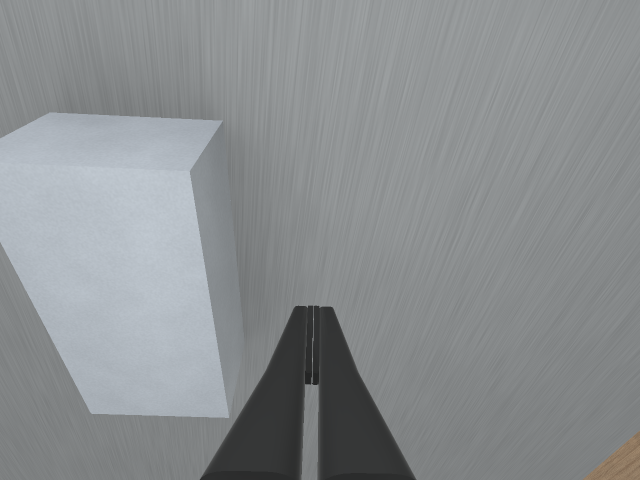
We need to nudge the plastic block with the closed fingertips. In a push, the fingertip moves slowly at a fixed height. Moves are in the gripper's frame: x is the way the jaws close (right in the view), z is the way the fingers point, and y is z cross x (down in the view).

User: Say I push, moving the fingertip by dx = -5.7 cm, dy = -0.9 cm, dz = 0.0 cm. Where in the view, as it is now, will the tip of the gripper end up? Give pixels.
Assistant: (153, 290)

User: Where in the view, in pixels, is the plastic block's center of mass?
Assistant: (149, 282)

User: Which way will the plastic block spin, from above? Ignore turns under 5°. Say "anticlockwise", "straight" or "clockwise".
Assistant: straight

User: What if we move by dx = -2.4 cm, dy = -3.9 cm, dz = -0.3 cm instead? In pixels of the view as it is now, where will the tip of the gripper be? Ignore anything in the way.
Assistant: (238, 225)
